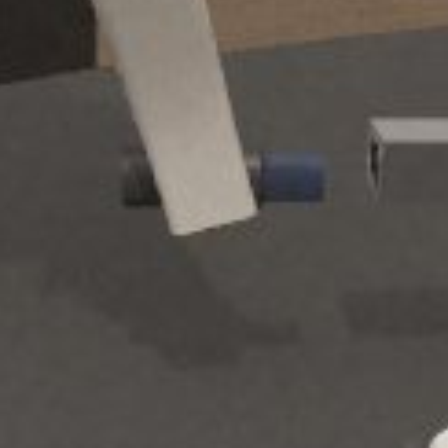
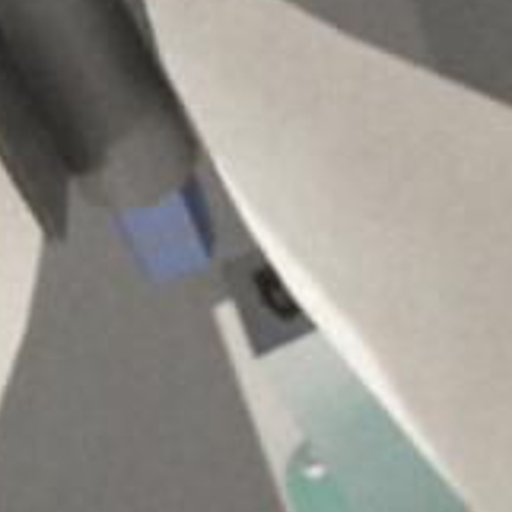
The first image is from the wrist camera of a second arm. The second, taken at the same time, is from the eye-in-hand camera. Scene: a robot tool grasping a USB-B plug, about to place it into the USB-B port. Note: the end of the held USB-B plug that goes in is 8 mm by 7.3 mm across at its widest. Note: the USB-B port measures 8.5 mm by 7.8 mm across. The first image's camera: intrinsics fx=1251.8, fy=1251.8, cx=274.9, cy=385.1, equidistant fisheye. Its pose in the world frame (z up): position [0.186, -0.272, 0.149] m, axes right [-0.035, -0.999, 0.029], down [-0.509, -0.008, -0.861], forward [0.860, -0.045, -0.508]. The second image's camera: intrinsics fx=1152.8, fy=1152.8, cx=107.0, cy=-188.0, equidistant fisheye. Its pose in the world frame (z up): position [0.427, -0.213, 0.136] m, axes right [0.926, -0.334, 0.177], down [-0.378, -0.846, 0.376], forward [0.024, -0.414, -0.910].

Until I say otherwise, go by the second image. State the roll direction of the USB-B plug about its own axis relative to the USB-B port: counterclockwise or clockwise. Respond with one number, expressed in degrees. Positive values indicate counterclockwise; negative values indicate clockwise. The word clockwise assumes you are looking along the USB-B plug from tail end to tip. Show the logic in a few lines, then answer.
Across its tip, its midline runs from (135,259) to (215,234)
Matched to the USB-B port, that would run from (135,261) to (215,232)
So it's rolled about 4° clockwise
So: -4
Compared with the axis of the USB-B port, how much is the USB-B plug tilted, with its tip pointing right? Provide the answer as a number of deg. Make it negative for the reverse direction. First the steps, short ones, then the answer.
Tip at (175,247)
20 mm back along its center line: (108,94)
If it were straight, that would be at (86,105)
The difference has a component of 24.8 px right
At about 11.84 px/mm, that's 24.8 / 11.84 = 2.1 mm
Its tail end leans asin(2.1 / 20) = 6° that way, so its tip points left
So: -6
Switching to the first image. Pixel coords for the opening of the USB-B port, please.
(374,160)
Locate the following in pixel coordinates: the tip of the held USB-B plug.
(323,177)
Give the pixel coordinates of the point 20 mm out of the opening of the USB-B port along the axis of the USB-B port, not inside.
(279,161)
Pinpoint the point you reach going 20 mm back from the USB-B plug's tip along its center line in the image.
(223,175)
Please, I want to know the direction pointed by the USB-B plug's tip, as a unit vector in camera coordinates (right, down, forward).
[1.00, 0.01, 0.02]
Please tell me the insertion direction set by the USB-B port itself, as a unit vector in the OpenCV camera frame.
[0.99, -0.03, 0.12]
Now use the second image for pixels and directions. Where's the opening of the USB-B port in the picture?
(300,281)
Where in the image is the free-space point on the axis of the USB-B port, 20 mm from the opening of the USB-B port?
(231,155)
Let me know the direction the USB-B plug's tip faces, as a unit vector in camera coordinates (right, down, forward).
[0.32, 0.86, 0.41]
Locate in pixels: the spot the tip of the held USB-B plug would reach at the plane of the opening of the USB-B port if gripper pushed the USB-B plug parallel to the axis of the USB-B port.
(220,316)
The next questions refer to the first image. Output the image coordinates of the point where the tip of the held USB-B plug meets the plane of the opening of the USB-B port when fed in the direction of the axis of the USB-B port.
(382,176)
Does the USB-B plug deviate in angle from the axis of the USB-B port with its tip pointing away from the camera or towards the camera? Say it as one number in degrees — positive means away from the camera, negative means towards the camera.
-6
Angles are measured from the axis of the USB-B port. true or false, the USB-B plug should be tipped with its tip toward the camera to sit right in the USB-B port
false
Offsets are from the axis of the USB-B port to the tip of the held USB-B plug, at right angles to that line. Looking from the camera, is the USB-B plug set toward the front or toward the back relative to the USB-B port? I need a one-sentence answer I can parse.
It is set toward the front.
